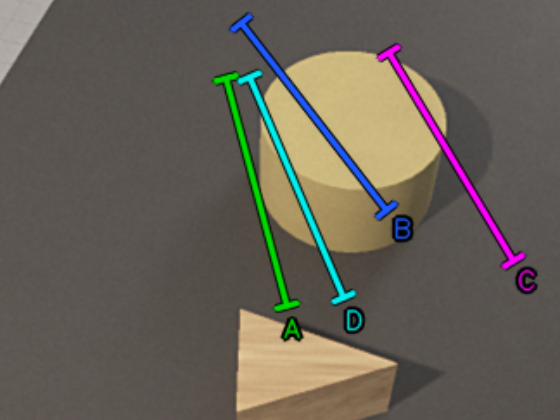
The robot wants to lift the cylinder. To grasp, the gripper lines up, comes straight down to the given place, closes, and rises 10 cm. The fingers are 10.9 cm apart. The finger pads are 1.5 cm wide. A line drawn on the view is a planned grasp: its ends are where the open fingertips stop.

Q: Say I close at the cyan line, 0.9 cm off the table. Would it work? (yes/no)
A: yes
